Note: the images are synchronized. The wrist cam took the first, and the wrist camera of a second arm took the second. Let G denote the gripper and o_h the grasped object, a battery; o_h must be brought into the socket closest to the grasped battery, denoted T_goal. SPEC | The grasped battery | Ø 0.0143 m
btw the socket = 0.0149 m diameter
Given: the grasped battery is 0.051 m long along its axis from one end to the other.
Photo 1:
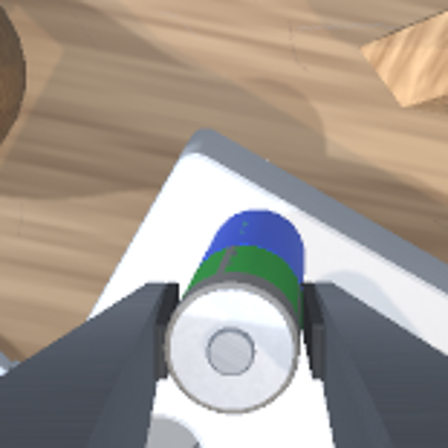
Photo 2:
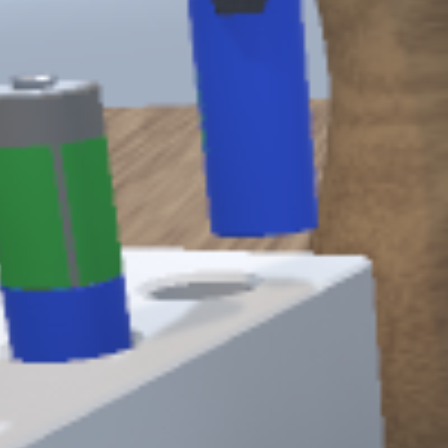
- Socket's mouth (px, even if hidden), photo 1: [251, 304]
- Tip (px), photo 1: [257, 255]
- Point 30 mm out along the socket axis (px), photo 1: [254, 361]
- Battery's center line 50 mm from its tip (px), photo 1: [231, 350]
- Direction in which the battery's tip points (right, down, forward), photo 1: [0.07, -0.15, 0.99]
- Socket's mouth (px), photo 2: [199, 285]
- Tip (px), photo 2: [265, 231]
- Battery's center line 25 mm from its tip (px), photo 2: [247, 28]
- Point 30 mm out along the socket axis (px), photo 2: [173, 45]
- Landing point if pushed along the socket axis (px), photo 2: [269, 280]
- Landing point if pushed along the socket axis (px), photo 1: [257, 246]
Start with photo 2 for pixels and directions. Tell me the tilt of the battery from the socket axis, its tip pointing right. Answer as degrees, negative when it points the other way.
0
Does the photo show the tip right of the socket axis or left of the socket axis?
Right
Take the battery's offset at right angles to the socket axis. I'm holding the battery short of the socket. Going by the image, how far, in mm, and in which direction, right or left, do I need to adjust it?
9.3 mm, left
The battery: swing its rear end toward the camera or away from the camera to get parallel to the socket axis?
Toward
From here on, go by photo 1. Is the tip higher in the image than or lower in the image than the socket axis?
Higher
